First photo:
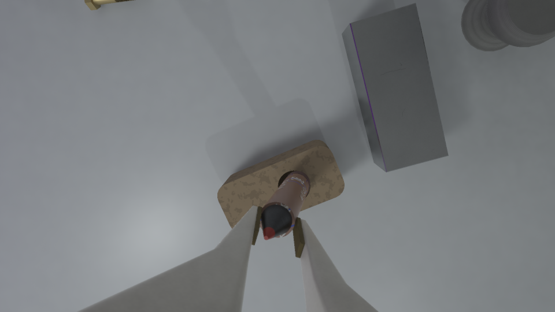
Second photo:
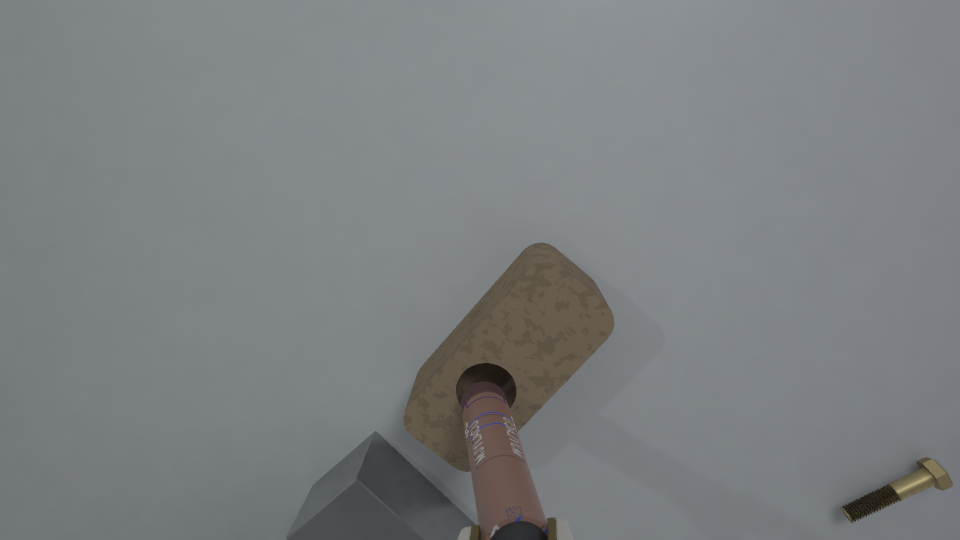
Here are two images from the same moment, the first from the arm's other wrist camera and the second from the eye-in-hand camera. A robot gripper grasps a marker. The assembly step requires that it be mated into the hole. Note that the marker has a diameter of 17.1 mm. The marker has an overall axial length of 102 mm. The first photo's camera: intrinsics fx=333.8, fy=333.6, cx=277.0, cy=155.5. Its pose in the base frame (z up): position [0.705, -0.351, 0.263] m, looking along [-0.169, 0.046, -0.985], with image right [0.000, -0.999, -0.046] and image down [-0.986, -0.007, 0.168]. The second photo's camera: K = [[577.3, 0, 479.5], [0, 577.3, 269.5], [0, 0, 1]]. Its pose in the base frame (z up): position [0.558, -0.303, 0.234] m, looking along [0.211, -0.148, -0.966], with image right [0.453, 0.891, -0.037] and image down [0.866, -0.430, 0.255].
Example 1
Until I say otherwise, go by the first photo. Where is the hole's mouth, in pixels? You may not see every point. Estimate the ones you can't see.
(294, 186)

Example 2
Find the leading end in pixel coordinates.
(297, 182)

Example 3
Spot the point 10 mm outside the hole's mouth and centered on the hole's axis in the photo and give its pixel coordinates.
(294, 190)

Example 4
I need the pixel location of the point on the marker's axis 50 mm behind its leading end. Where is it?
(286, 202)

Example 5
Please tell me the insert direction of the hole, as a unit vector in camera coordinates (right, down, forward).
[0.05, -0.17, 0.98]

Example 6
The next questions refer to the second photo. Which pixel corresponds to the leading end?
(483, 401)

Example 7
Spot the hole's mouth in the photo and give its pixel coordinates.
(486, 391)

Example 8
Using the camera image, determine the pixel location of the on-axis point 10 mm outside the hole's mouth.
(485, 403)

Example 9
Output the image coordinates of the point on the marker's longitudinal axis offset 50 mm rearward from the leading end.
(501, 477)

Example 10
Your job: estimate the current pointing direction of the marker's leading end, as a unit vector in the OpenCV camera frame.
[-0.10, -0.22, 0.97]

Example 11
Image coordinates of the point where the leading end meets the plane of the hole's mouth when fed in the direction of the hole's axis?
(483, 400)

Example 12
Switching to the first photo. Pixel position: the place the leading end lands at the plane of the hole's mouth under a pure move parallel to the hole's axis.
(297, 182)

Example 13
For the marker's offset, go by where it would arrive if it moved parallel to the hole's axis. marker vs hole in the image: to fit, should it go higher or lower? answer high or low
low

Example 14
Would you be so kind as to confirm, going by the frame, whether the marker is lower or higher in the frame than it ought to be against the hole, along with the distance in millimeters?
Higher, 2.9 mm

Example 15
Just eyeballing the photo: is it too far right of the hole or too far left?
It's too far right.

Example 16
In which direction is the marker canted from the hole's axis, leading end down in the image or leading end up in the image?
Down

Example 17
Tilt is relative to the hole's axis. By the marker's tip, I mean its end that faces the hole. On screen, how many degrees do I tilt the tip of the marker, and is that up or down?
2°, up

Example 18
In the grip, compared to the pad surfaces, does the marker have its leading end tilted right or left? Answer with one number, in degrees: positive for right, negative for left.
11
